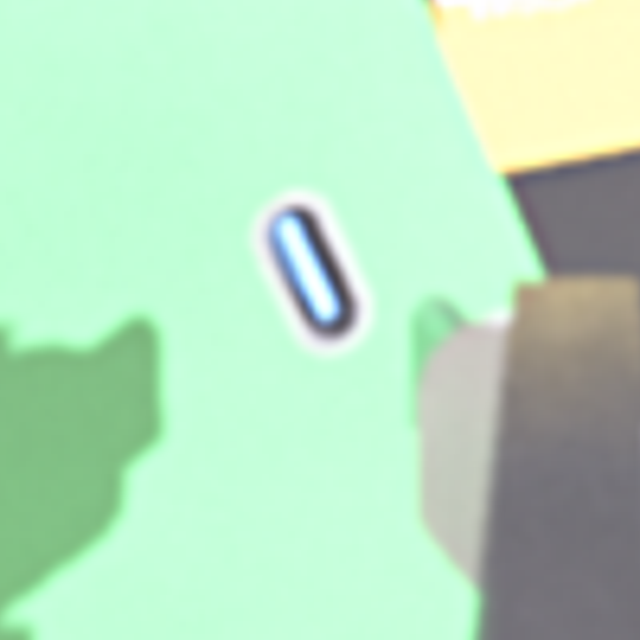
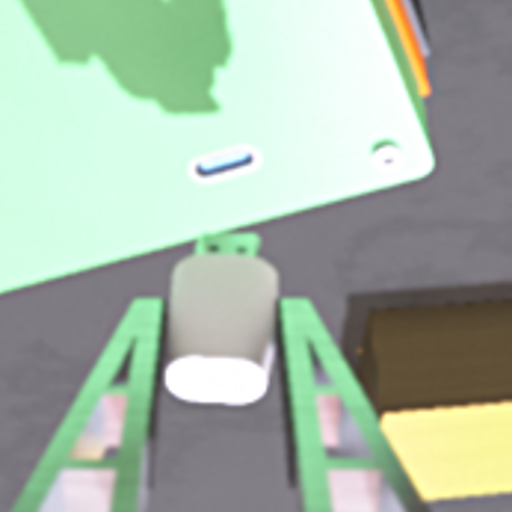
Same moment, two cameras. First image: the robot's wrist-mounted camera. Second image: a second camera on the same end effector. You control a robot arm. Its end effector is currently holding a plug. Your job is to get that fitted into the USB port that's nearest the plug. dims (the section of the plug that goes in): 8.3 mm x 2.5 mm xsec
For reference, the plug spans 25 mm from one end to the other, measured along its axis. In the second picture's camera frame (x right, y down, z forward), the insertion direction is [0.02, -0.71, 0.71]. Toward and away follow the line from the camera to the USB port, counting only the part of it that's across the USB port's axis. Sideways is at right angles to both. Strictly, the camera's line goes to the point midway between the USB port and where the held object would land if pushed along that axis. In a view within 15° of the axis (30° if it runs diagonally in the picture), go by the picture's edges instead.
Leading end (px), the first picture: (430, 364)
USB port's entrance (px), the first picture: (313, 274)
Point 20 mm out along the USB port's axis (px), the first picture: (467, 431)
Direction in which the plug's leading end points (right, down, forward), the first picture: [-0.45, -0.31, 0.84]
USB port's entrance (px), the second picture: (224, 164)
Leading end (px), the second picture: (229, 238)
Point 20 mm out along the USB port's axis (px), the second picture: (221, 265)
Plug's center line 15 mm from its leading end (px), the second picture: (221, 321)
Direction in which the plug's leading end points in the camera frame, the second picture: [0.07, -0.70, 0.71]
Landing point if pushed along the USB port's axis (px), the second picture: (231, 167)
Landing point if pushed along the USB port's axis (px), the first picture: (322, 256)
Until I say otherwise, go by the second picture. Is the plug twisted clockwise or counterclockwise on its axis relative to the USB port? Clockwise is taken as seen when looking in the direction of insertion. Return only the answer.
Clockwise
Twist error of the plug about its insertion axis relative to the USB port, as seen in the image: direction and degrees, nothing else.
clockwise 22°
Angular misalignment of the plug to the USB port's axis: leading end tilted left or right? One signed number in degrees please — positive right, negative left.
3
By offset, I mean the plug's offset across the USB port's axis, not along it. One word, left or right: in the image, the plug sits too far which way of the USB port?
right
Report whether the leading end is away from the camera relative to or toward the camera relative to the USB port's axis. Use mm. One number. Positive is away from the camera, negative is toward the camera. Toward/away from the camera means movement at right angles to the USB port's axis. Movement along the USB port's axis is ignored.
0.6
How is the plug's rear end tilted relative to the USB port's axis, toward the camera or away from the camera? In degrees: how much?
0°
